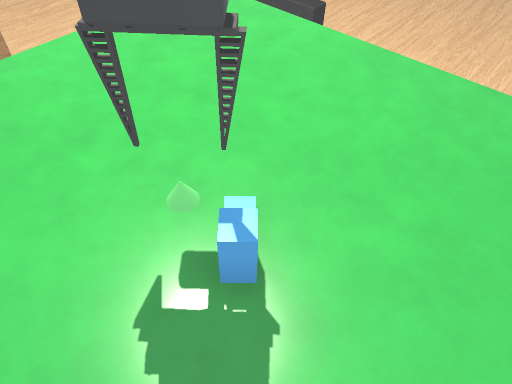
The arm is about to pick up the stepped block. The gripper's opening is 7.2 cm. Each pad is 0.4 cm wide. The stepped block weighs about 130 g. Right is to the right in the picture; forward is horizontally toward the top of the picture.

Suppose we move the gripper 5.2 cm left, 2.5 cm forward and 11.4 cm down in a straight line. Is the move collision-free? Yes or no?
Yes
